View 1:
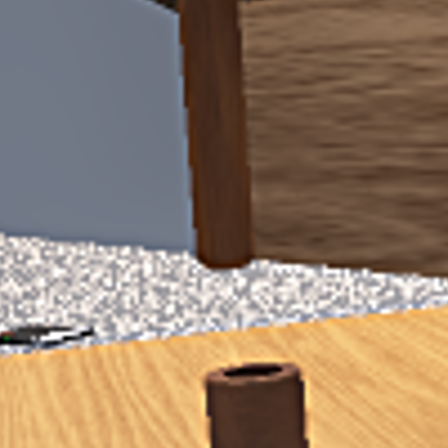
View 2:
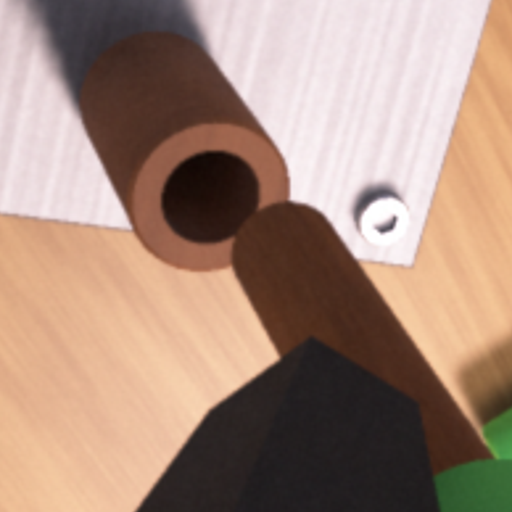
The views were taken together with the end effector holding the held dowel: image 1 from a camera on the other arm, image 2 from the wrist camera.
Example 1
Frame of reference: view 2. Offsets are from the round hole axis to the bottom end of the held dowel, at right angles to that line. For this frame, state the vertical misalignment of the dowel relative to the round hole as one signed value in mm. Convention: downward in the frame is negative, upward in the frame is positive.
+2 mm
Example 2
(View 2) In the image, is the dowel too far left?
No
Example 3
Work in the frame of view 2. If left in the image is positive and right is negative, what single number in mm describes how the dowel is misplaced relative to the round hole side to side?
-2 mm
